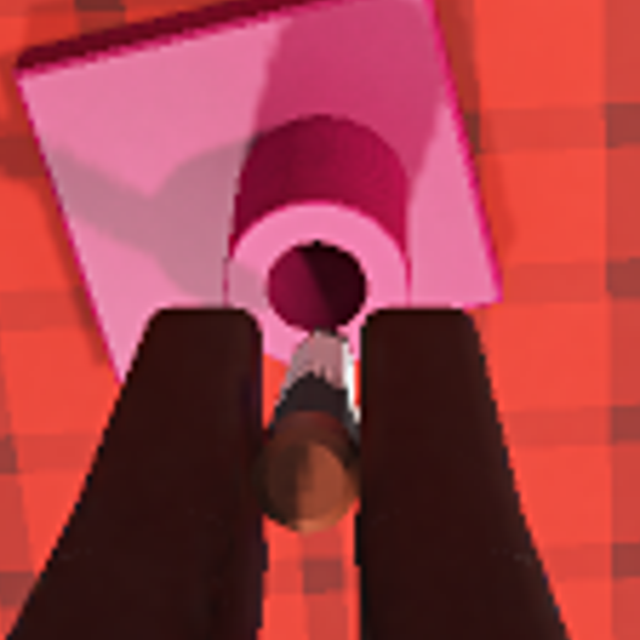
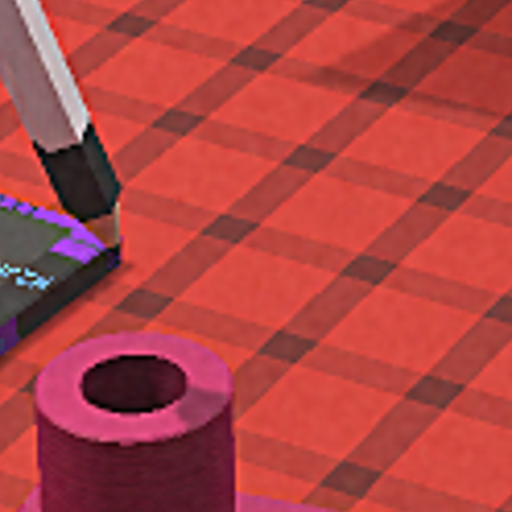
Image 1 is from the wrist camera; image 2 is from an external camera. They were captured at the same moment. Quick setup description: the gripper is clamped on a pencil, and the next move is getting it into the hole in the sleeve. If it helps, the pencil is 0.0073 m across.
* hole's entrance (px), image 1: (317, 287)
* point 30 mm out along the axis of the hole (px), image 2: (126, 172)
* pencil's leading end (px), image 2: (117, 253)
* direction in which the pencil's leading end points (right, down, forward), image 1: [-0.02, -0.10, 0.99]
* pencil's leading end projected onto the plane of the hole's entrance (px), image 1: (329, 285)
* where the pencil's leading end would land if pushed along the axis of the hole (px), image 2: (121, 381)
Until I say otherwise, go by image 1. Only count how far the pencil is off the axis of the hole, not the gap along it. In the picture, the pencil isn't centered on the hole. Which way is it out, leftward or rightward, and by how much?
Rightward, 1.6 mm
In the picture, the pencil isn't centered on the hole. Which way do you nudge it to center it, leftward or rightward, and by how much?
Leftward, 1.6 mm
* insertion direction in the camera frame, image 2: [-0.04, 0.88, 0.47]
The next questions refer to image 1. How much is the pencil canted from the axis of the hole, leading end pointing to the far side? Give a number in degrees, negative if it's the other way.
+23
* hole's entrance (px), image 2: (134, 383)
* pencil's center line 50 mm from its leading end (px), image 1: (321, 381)
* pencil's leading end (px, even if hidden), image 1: (325, 350)
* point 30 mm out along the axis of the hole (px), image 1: (310, 397)
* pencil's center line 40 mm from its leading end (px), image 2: (17, 35)
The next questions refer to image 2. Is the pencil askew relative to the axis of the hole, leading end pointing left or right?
right
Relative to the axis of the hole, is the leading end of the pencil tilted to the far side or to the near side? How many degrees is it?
far side, 19 degrees
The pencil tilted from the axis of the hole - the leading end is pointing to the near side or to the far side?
far side
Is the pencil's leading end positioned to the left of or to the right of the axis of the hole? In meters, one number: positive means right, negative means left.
-0.0014
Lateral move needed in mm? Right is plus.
1.4 mm
